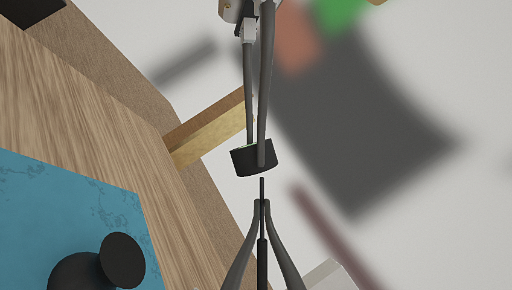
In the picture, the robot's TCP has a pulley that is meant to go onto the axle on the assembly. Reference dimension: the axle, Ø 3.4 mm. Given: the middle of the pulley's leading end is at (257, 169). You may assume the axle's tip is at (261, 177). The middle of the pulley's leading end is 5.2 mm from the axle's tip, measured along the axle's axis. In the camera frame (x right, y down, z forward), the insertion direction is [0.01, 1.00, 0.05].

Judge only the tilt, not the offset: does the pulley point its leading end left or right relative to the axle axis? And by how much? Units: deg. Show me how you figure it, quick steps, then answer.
Leading end at (257, 169)
10 mm back along its center line: (254, 157)
If it were straight, that would be at (257, 156)
The difference has a component of 3.7 px left
At about 1.31 px/mm, that's 3.7 / 1.31 = 2.8 mm
Its rear end leans asin(2.8 / 10) = 16° that way, so its leading end points right
Answer: right, 16°
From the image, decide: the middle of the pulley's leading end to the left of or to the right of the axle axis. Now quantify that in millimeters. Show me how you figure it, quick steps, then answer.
Leading end at (257, 169), axle at (261, 177)
Gap along the axis ≈ 5.2 mm
Pushed straight on, it lands at (257, 176)
Its miss has a component of 3.9 px left
Scale that way ≈ 1.32 px/mm
Offset = 3.9 / 1.32 = 3.0 mm
Answer: left, 3.0 mm
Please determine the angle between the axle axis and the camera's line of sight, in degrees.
78°
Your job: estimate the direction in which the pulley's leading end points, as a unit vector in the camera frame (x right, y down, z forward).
[0.29, 0.96, 0.05]
